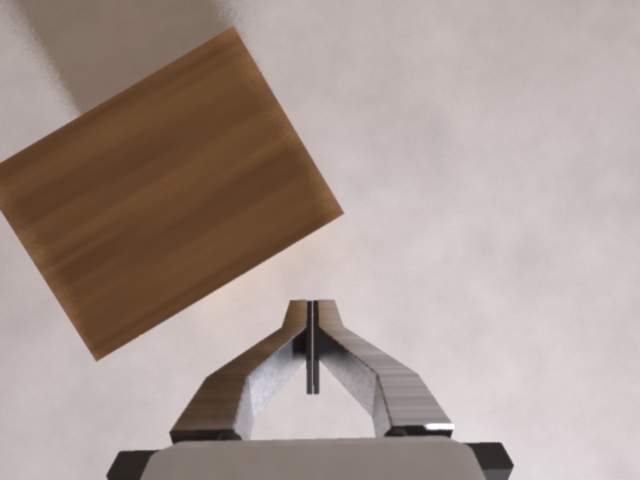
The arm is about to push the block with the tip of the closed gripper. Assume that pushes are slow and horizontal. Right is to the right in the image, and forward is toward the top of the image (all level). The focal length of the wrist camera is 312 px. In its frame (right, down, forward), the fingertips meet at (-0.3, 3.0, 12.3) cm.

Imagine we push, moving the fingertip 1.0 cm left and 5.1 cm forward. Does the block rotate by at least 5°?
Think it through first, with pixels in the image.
The push goes from (312, 315) to (287, 186).
In the image, it goes mostly up.
The center of mass is at (208, 206).
The push's line passes right of the center of mass.
Pushing up, right of the center of mass, turns it counterclockwise.
Answer: Yes
